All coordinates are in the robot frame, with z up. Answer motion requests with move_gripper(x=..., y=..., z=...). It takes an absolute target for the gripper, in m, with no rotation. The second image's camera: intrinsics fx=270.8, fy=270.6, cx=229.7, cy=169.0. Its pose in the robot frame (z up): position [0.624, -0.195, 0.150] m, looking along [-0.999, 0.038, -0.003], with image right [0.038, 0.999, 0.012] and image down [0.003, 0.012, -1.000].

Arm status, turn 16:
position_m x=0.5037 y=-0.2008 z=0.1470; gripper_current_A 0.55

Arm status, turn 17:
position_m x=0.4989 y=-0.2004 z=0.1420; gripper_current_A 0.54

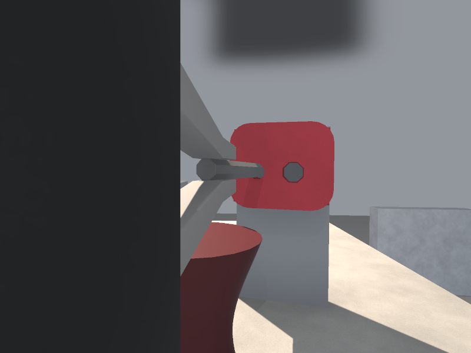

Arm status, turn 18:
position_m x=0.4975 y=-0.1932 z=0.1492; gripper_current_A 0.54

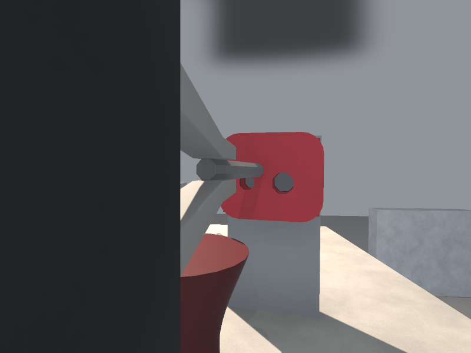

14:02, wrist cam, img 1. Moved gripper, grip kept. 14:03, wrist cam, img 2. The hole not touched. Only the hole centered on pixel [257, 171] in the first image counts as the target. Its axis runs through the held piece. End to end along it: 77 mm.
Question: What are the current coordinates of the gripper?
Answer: x=0.4975 y=-0.1932 z=0.1492

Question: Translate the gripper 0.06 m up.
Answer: move_gripper(x=0.4975, y=-0.1932, z=0.2092)

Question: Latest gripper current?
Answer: 0.54 A
